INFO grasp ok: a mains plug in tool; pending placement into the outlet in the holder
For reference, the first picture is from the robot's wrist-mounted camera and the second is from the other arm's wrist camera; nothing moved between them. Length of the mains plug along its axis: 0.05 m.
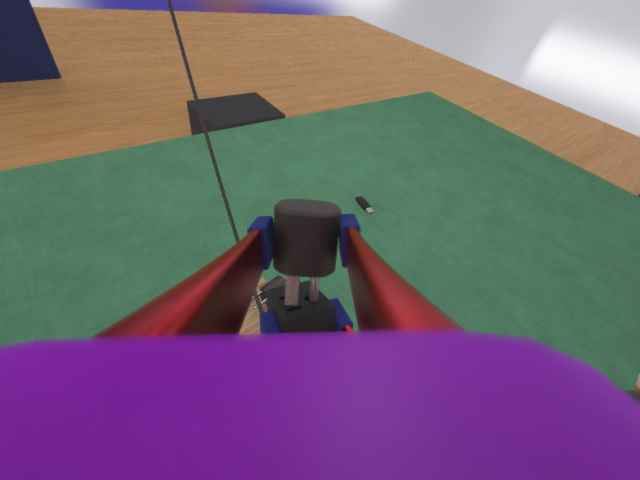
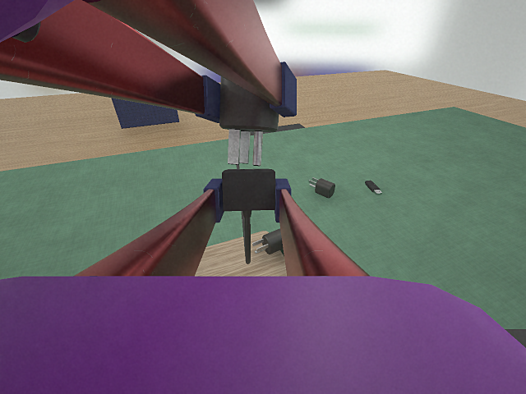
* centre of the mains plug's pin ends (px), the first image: x=302, y=298
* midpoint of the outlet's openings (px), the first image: x=299, y=300
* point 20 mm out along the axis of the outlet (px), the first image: x=297, y=265
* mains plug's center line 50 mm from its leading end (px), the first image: x=308, y=205
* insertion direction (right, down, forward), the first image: [0.02, 0.94, 0.33]
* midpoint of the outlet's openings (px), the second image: x=246, y=169
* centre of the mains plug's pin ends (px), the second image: x=246, y=164
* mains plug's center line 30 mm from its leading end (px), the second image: x=249, y=108
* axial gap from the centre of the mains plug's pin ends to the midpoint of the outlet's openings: 2.6 mm
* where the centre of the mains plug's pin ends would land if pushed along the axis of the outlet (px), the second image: x=247, y=169
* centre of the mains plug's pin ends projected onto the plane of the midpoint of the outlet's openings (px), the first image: x=302, y=303

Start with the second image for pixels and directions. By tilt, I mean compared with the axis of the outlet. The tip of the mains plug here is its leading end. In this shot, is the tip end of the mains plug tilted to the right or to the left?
It's tilted to the left.

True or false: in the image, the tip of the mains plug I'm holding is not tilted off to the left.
False

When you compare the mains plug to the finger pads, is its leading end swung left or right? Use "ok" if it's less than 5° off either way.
left

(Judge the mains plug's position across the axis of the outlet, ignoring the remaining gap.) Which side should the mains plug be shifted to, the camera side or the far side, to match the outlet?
The far side, 3.5 mm.

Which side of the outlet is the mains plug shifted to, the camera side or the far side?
The camera side, 3.5 mm.

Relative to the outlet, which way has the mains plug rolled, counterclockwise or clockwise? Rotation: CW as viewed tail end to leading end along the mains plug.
clockwise

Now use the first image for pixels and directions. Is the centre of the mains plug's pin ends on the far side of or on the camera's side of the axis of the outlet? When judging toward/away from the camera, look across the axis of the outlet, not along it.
camera's side

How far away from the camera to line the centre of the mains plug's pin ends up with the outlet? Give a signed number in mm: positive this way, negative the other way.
3.2
